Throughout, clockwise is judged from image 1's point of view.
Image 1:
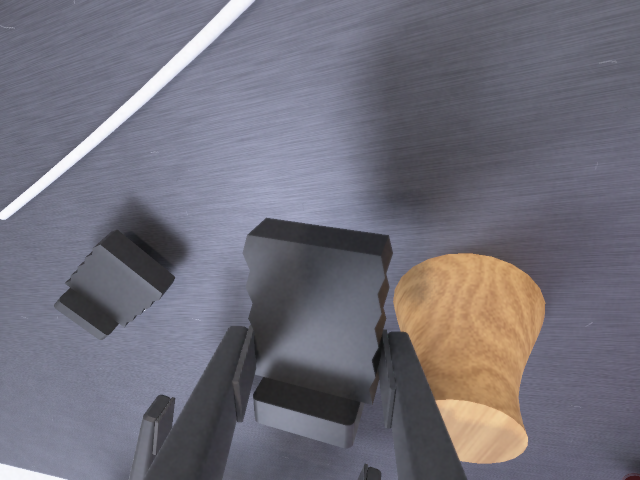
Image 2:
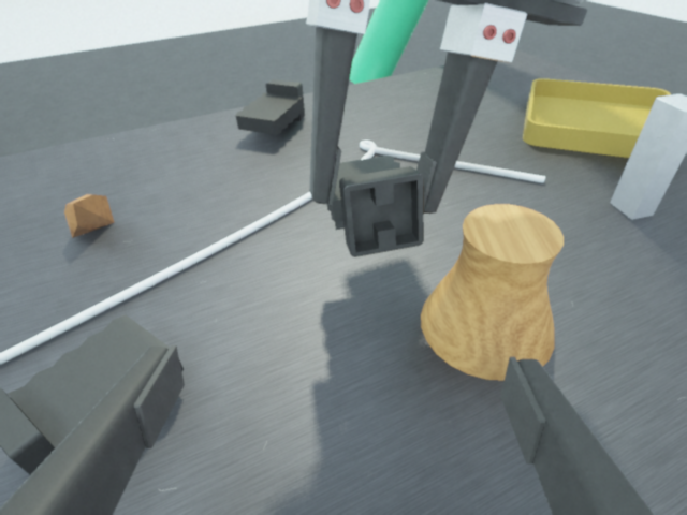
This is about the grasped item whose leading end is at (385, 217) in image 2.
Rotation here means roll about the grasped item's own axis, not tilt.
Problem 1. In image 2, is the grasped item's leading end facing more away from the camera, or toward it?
toward

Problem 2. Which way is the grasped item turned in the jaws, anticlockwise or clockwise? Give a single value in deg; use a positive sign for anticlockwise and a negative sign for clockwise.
-16

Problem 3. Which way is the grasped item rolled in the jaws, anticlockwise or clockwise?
clockwise
